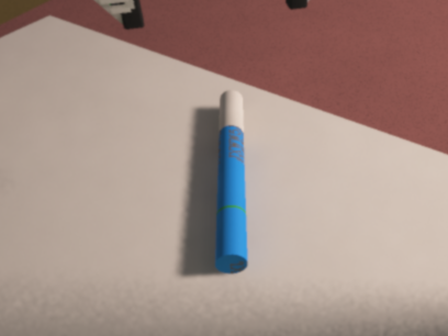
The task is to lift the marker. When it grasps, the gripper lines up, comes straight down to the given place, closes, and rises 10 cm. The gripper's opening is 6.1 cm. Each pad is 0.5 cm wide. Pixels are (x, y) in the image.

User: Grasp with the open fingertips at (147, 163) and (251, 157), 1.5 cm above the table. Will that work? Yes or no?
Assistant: No
